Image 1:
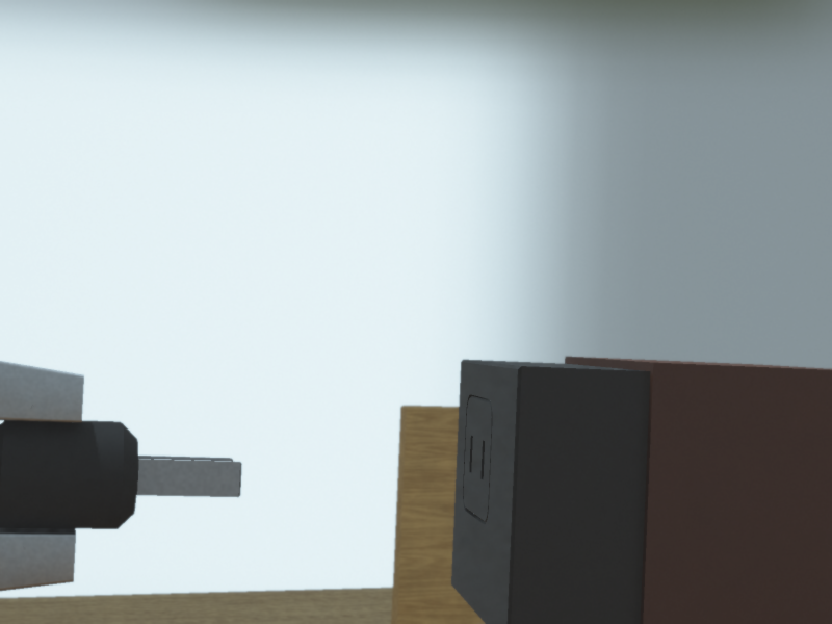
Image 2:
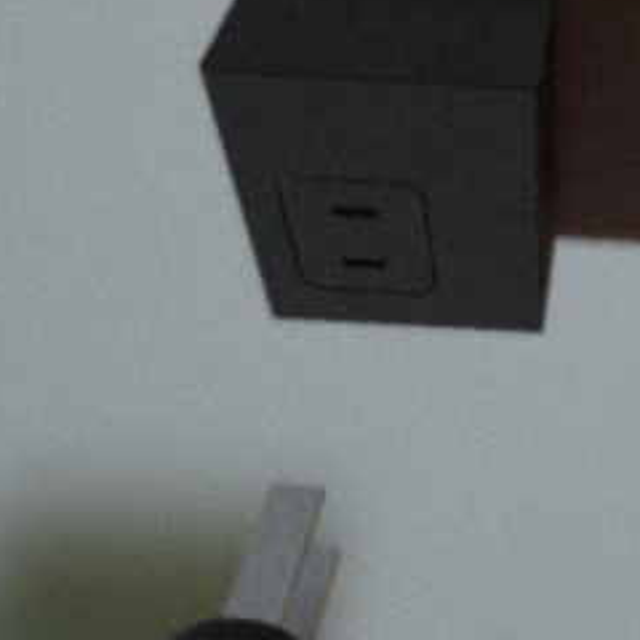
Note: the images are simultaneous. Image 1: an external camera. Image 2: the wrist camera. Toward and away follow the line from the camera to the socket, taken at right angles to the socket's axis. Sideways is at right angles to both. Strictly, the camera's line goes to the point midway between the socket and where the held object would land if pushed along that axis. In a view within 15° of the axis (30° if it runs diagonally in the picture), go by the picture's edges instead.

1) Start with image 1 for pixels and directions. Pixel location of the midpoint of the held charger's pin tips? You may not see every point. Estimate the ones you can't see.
(236, 476)
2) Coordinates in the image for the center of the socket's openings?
(476, 457)
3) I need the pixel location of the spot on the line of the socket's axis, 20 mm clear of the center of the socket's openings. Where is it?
(370, 453)
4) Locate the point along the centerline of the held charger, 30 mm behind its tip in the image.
(66, 473)
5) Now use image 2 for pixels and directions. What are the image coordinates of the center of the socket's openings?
(360, 238)
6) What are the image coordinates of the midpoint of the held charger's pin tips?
(307, 517)
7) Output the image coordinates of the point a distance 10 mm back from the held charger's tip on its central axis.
(281, 599)
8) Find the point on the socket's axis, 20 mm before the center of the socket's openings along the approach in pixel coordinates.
(325, 351)
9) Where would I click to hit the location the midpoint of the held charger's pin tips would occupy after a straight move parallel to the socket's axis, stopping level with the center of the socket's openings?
(389, 229)
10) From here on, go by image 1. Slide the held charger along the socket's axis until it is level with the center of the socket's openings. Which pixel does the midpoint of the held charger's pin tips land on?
(478, 484)
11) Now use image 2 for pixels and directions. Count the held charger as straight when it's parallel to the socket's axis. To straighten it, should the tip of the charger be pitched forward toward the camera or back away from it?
The tip should be pitched forward toward the camera.
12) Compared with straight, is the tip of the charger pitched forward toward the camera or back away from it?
The tip is pitched back away from the camera.
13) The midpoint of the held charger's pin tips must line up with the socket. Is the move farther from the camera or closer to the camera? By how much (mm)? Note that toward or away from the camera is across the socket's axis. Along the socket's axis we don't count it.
Farther, 4 mm
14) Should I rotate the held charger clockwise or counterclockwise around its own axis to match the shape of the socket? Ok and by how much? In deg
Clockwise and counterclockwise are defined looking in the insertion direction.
Clockwise, 2°
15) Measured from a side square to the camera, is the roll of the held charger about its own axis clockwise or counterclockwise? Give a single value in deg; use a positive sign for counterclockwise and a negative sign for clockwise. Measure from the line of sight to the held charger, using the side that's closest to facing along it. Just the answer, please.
19
